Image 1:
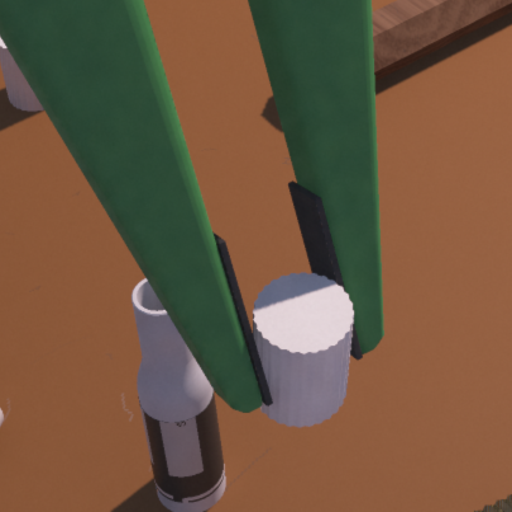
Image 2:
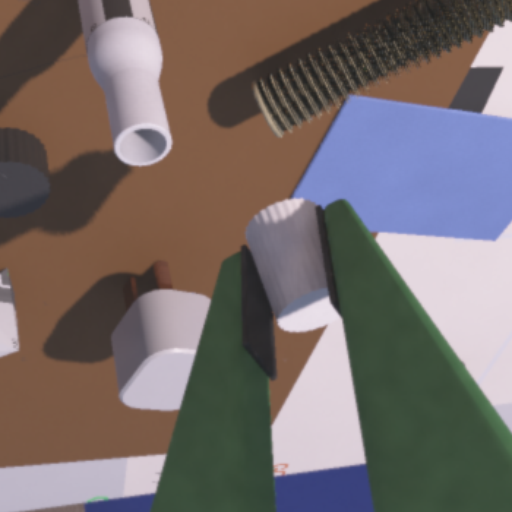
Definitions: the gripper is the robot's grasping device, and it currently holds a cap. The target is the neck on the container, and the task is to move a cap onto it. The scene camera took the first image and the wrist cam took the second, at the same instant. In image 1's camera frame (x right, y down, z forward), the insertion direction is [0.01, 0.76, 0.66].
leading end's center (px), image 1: [299, 386]
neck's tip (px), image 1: [159, 293]
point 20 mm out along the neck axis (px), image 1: [146, 213]
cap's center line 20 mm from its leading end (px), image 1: [303, 314]
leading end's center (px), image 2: [282, 223]
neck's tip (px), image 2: [143, 145]
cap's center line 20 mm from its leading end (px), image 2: [316, 307]
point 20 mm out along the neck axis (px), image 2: [160, 231]
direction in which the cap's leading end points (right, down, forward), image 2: [-0.29, -0.80, 0.53]
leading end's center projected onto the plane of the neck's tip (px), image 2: [279, 214]
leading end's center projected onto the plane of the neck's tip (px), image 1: [300, 396]
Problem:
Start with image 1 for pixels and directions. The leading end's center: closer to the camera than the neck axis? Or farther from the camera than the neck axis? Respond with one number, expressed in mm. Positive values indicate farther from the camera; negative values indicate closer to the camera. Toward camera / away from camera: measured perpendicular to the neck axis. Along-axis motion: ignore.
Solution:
-28.3
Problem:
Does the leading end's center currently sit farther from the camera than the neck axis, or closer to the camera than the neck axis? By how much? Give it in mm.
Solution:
closer, 28.3 mm
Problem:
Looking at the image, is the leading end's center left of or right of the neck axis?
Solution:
right
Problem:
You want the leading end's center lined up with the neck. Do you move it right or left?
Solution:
left
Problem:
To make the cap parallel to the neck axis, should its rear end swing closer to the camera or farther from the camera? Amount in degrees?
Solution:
farther, 6°
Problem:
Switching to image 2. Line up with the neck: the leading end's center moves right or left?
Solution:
left
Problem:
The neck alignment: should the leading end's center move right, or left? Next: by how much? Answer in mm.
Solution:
left, 21.6 mm
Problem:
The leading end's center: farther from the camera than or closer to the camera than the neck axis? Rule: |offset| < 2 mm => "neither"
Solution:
farther
